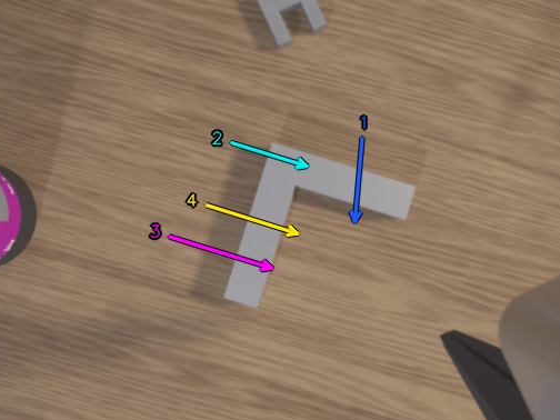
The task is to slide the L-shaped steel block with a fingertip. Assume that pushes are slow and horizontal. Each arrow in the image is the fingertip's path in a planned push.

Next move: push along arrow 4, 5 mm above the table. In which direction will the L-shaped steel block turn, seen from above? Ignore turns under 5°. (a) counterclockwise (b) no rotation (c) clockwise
a
